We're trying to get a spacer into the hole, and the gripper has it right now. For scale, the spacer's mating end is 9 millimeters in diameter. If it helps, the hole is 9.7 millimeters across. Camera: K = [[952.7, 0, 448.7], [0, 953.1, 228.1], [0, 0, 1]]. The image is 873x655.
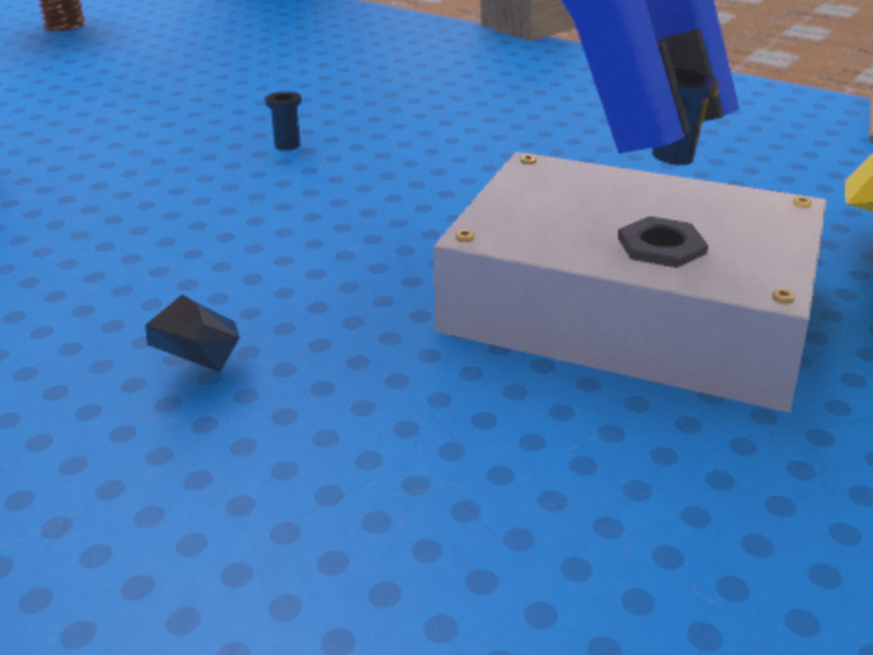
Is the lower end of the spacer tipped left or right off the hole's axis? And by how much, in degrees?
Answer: left, 5.9°
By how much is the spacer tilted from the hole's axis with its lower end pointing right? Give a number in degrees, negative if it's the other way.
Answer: -5.9
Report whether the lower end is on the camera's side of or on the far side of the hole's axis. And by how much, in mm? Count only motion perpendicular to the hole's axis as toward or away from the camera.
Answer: camera's side, 1.1 mm
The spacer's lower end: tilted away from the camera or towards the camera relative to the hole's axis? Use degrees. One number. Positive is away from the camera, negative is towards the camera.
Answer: -1.7
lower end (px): (672, 156)
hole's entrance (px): (662, 235)
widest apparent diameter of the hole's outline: 44 px
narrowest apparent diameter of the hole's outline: 20 px
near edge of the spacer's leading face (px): (671, 164)
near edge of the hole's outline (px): (661, 245)
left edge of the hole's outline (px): (640, 233)
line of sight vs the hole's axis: 62.0°
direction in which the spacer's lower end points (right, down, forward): [-0.10, 0.88, 0.47]
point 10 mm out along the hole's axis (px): (667, 195)
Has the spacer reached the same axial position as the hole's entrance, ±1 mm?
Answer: no
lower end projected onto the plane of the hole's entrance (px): (663, 238)
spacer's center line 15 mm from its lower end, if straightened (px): (679, 89)
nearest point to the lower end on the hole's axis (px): (671, 154)
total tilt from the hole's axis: 6.2°
